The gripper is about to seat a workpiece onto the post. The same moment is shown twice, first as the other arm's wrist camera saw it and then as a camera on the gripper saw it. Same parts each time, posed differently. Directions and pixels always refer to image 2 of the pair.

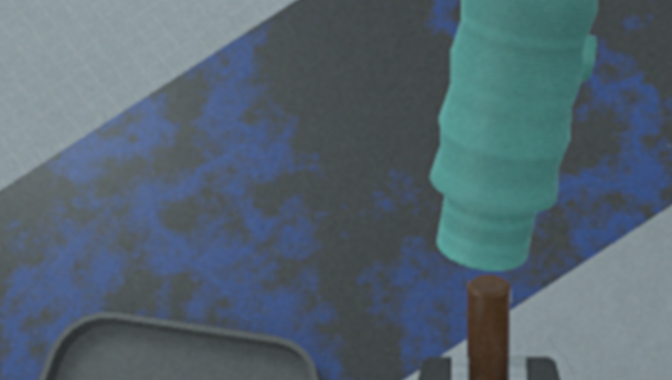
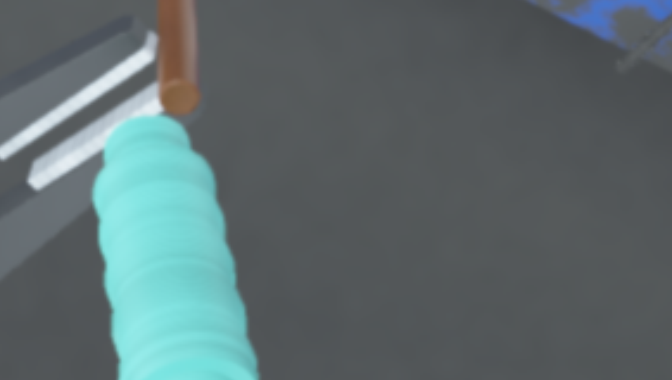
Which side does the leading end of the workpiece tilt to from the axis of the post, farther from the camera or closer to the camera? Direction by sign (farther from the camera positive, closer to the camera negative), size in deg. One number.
-6
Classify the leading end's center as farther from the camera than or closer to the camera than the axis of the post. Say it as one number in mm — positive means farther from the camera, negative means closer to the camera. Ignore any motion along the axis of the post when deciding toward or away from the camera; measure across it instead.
2.9

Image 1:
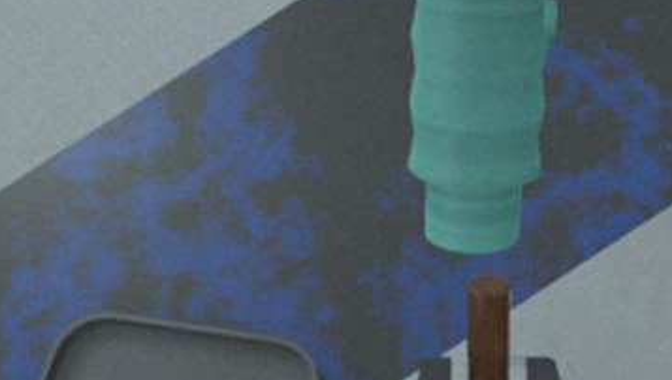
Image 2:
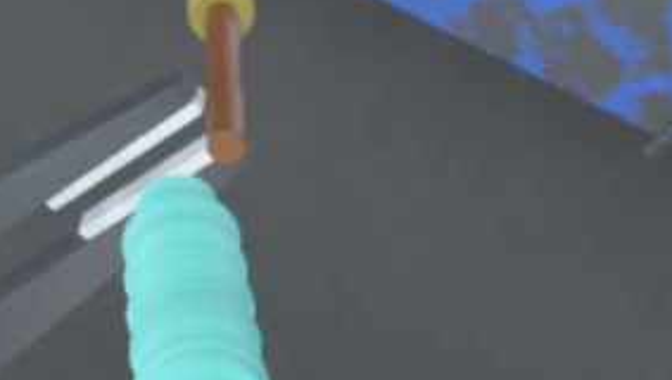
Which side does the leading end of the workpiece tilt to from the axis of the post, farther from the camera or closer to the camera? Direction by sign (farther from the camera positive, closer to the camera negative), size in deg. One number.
1
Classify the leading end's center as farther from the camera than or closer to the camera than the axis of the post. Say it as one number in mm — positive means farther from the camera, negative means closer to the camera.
3.4

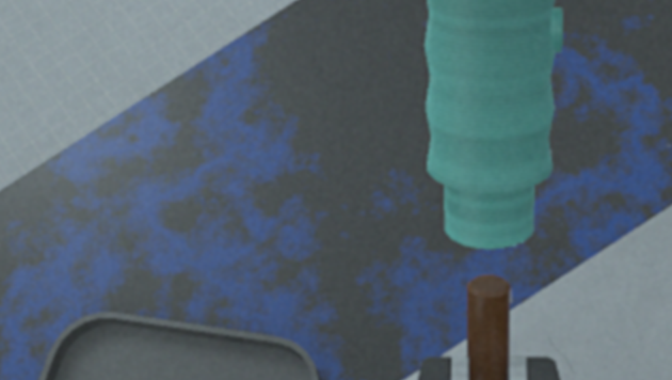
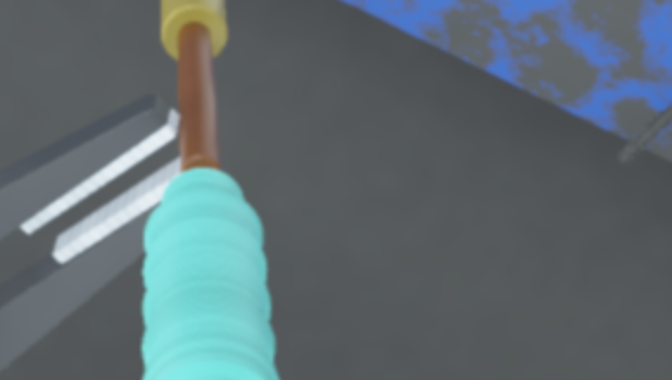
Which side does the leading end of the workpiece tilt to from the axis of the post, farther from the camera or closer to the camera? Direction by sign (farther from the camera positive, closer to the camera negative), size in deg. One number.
0
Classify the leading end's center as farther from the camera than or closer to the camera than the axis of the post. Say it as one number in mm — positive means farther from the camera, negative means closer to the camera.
0.0

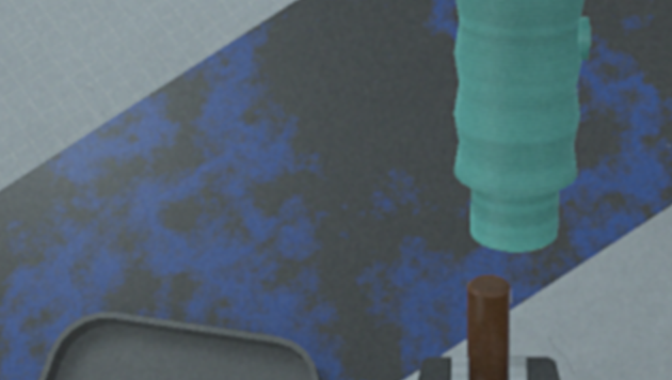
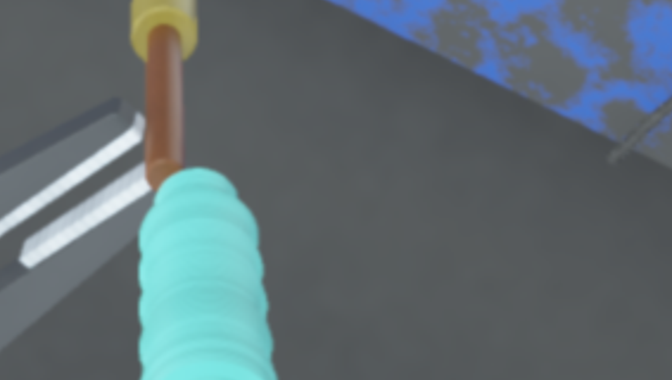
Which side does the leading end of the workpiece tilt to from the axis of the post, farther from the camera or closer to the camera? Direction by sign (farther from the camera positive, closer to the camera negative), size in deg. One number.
0
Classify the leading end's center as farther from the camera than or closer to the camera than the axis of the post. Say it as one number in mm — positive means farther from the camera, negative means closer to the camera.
0.7
